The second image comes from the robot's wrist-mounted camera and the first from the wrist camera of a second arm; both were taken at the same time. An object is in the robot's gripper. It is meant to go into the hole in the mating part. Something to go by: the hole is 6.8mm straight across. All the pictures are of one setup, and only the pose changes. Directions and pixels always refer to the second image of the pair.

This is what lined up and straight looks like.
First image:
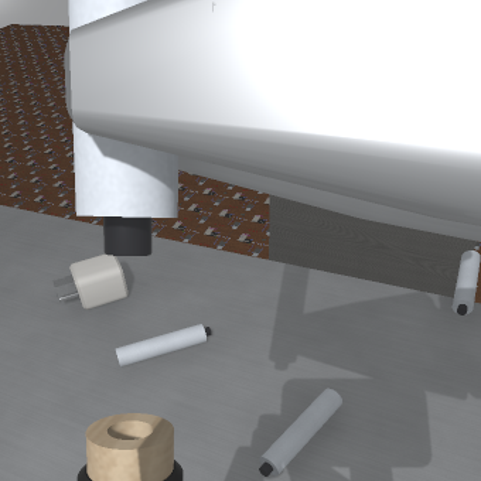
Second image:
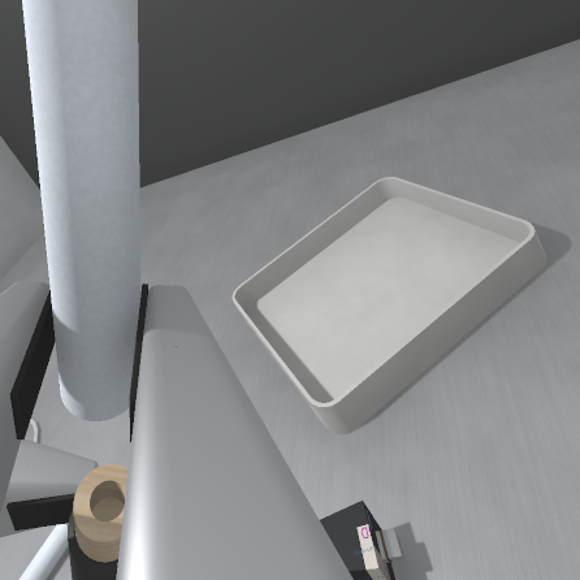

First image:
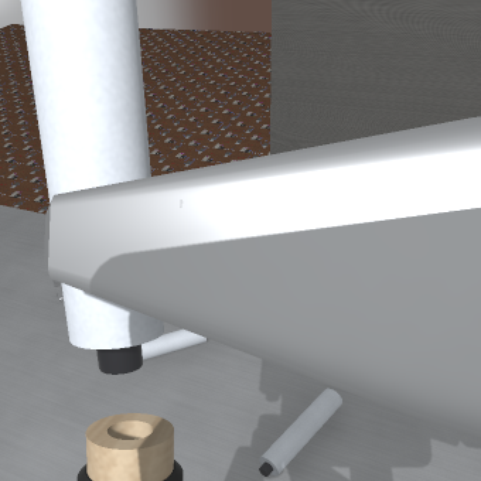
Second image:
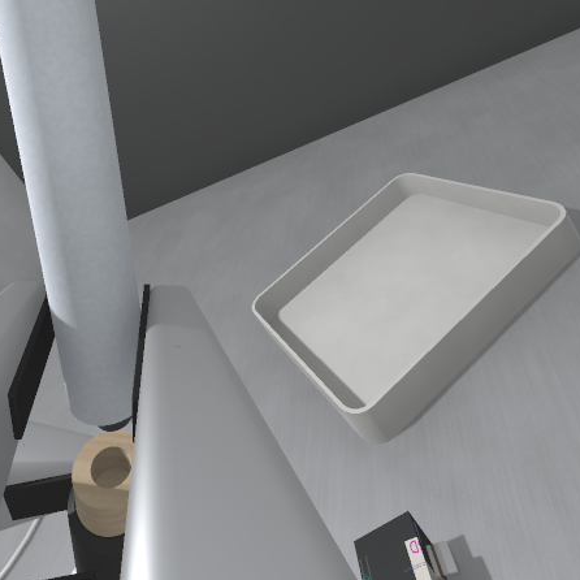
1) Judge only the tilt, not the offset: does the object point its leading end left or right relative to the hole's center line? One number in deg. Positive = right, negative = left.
3
